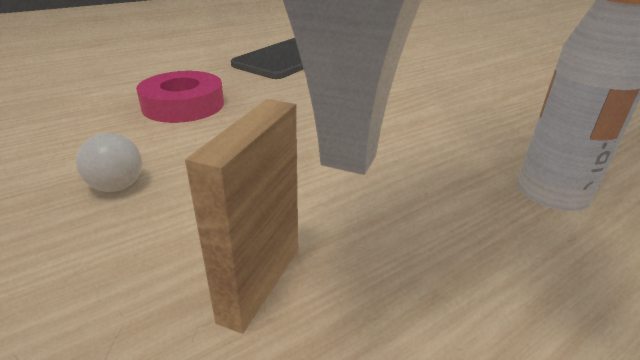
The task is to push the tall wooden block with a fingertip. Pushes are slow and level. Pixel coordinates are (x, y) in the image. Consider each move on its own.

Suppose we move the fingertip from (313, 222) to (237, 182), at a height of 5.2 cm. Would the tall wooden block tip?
Yes

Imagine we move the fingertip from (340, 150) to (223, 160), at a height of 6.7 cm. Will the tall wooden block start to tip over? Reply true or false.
true
